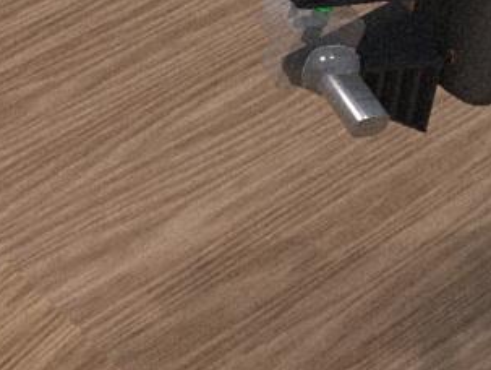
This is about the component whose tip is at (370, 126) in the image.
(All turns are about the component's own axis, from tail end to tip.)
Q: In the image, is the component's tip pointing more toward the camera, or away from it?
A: toward

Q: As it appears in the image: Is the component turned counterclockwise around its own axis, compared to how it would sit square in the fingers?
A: no

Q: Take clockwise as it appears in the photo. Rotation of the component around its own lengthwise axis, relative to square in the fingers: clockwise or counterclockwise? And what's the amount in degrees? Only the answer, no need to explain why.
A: clockwise, 17.0°

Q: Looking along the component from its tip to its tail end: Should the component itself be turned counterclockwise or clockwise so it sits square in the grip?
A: counterclockwise
